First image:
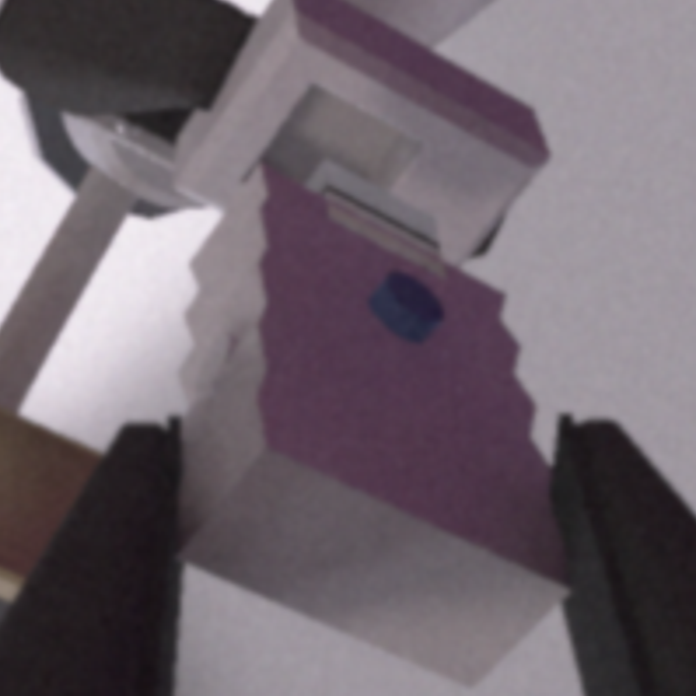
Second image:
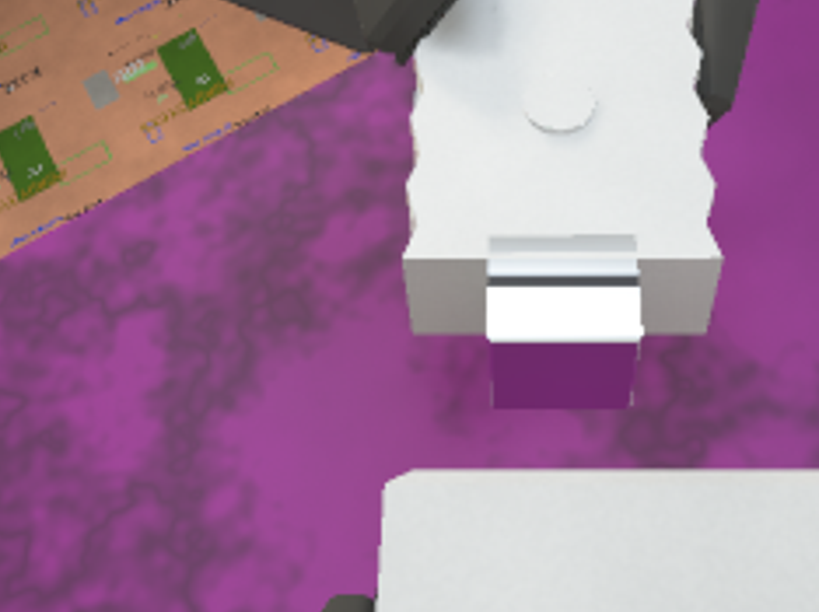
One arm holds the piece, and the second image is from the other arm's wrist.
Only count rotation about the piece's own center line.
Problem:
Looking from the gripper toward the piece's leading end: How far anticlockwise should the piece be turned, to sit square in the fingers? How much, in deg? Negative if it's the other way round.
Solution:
+32
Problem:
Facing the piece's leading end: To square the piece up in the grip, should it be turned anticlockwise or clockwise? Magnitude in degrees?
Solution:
clockwise, 32°
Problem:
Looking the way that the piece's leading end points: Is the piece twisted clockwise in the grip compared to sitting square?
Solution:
yes
